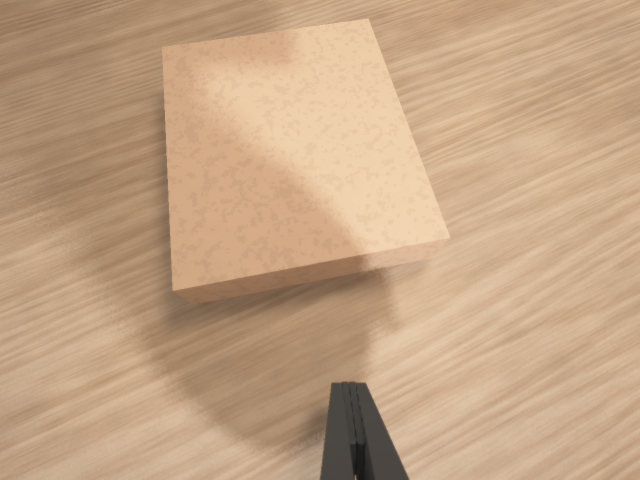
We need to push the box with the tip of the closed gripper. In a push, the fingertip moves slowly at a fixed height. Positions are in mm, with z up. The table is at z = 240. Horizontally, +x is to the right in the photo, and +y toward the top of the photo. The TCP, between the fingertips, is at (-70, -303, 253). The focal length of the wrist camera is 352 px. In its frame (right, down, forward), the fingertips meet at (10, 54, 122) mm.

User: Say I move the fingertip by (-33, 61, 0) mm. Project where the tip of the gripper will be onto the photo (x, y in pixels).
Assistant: (262, 234)

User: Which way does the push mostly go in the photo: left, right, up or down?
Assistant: up

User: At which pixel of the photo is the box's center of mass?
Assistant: (290, 147)

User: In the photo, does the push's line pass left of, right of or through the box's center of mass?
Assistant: Left of it

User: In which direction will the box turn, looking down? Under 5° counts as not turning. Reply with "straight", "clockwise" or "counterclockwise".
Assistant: clockwise
